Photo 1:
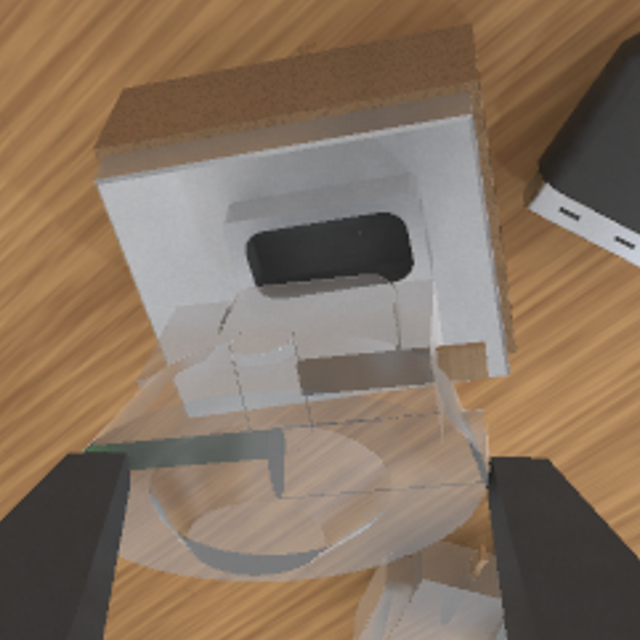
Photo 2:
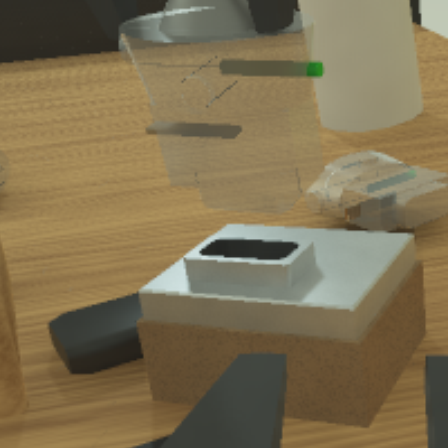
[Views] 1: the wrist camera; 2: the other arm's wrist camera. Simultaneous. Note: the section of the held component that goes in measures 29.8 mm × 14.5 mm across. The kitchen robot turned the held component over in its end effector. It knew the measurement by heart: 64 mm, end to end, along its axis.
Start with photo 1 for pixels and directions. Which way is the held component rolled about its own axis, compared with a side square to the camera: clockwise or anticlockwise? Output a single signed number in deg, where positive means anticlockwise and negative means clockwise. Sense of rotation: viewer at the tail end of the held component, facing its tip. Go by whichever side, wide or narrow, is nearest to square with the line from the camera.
24
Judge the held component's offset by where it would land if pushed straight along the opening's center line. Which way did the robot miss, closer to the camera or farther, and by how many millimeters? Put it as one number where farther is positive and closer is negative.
+3.2 mm
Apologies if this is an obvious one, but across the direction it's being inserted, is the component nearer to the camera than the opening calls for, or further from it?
further
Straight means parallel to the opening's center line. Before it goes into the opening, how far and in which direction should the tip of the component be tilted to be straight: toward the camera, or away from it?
9° toward the camera
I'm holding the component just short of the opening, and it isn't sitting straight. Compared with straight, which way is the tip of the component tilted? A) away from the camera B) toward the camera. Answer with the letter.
A
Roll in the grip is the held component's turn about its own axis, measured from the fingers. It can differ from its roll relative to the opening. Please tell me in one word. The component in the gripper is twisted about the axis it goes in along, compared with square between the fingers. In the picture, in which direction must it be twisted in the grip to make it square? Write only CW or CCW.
CW
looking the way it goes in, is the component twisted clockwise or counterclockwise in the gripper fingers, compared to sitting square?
counterclockwise
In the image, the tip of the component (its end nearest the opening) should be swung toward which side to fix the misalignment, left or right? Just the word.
left
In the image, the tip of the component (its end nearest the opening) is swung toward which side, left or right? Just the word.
right
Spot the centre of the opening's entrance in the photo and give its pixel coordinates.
(329, 257)
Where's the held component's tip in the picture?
(316, 316)
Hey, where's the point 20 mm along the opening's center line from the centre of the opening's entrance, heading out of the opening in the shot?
(322, 319)
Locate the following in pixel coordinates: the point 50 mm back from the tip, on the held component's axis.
(273, 475)
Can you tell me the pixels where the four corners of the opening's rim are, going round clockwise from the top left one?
(239, 235), (403, 208), (417, 278), (260, 302)
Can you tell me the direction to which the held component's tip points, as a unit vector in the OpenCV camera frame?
[0.09, -0.50, 0.86]
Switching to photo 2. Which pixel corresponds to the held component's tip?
(252, 200)
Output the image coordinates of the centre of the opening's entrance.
(248, 248)
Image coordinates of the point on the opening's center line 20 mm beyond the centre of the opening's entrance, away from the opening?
(239, 186)
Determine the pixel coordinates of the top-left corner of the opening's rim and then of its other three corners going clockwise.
(193, 254), (217, 237), (303, 242), (283, 261)
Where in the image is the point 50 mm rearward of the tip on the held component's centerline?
(216, 37)
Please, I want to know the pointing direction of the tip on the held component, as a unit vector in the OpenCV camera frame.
[0.10, 0.81, 0.58]
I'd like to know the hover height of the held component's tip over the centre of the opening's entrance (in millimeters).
14.8 mm
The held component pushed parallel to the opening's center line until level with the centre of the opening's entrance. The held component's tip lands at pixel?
(258, 245)
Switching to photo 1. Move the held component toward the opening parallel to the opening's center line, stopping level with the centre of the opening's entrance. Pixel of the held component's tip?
(322, 271)
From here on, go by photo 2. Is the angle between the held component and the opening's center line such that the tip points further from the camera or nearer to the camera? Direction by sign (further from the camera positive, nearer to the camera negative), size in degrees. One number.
9
